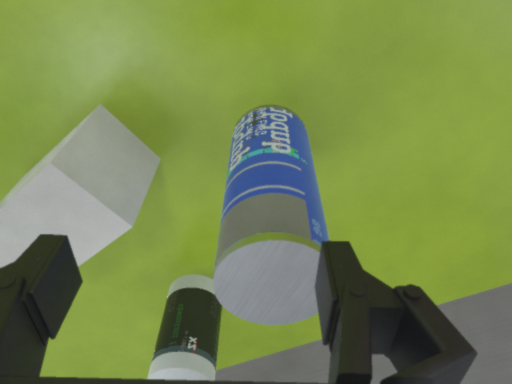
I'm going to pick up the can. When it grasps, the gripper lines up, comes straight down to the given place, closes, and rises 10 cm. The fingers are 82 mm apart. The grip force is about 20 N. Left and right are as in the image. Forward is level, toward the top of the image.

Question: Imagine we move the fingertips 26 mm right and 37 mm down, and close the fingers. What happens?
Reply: It slips out as the fingers close.
